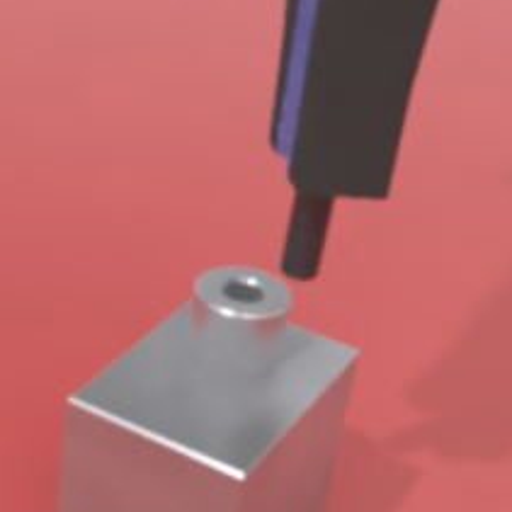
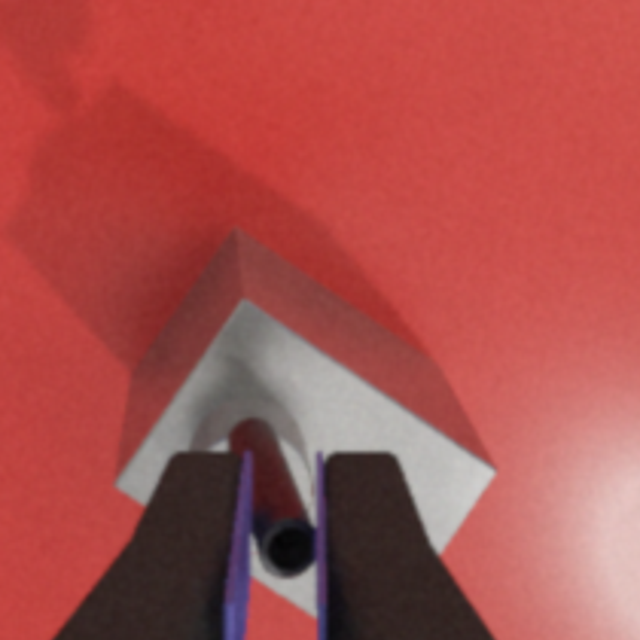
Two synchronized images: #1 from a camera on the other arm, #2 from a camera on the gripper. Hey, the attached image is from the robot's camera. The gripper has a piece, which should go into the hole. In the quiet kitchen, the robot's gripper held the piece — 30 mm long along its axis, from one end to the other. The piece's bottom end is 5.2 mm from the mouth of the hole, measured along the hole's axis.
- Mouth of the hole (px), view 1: [244, 290]
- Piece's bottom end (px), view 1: [299, 269]
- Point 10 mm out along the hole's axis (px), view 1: [251, 245]
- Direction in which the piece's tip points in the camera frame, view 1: [-0.08, 0.79, 0.60]
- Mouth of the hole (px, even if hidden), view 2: [251, 493]
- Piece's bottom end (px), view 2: [251, 442]
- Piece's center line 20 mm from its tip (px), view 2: [275, 508]
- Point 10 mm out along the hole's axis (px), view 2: [254, 526]
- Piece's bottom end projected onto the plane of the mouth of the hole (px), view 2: [250, 428]
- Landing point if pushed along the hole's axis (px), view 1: [294, 292]

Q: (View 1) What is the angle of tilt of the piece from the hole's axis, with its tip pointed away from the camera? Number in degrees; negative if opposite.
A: 6

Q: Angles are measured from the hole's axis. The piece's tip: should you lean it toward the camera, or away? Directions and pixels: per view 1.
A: toward

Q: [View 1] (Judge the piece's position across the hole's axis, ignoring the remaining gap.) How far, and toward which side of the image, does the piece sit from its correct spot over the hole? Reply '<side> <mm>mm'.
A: right 9.7mm

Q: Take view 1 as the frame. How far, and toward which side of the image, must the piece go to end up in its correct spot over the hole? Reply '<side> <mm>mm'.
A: left 9.7mm

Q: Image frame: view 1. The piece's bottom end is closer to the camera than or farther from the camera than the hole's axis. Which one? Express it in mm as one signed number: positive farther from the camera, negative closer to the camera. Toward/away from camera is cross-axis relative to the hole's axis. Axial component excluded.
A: 2.5

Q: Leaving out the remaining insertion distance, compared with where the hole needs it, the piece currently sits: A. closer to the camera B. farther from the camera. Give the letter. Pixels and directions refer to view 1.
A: B

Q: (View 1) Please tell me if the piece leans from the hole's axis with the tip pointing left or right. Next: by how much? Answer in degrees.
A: 1° left

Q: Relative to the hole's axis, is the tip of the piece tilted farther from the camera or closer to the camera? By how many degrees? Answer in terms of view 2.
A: 1° closer
